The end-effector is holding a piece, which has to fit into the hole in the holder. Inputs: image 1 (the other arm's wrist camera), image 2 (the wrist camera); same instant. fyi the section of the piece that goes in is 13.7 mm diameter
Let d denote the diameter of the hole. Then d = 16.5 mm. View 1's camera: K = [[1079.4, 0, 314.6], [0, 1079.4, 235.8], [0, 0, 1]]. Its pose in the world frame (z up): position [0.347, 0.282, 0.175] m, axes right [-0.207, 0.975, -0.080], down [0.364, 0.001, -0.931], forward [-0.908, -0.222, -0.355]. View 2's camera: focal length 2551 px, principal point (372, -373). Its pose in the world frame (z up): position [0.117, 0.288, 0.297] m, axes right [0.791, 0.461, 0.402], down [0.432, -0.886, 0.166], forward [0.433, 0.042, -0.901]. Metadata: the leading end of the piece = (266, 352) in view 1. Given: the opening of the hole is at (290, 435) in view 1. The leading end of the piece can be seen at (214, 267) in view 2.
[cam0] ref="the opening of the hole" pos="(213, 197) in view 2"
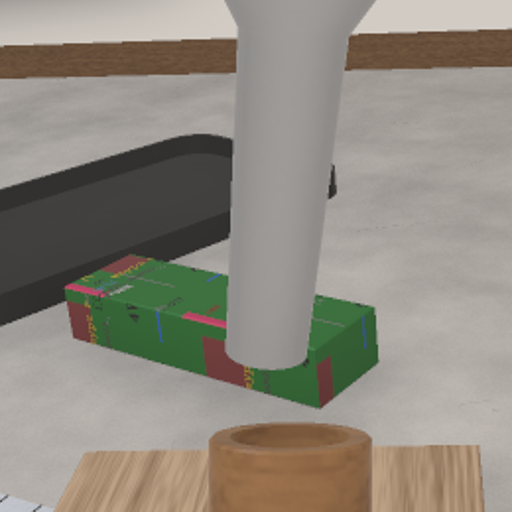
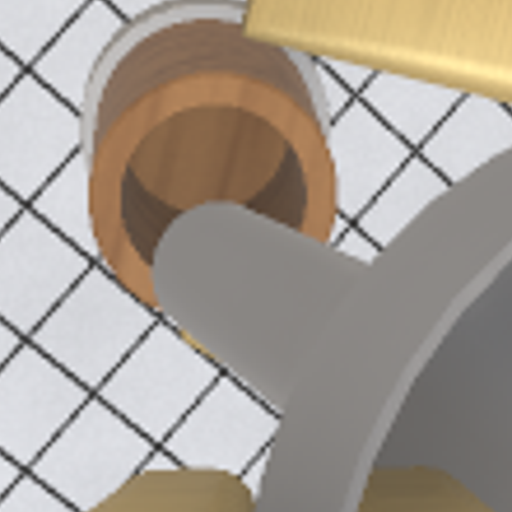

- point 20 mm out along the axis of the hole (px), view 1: (290, 288)
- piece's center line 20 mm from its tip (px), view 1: (278, 210)
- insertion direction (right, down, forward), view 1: [0.00, 1.00, 0.00]
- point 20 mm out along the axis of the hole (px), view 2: (220, 252)
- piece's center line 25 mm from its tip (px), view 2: (329, 340)
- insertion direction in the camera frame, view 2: [-0.09, 0.00, 1.00]
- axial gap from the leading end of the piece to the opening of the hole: 11.4 mm
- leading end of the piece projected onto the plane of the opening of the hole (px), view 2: (210, 235)
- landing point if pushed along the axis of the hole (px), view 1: (266, 436)
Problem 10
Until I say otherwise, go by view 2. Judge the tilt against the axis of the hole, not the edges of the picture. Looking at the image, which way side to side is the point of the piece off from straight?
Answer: Left
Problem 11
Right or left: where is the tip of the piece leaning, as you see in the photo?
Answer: left
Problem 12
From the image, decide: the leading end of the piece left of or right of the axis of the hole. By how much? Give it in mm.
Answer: 0.3 mm left
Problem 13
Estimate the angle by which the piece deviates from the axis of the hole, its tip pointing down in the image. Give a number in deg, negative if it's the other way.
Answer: +1
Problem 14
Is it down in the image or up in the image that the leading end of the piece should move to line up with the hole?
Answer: up
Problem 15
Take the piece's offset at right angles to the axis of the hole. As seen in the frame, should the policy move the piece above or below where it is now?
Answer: Above
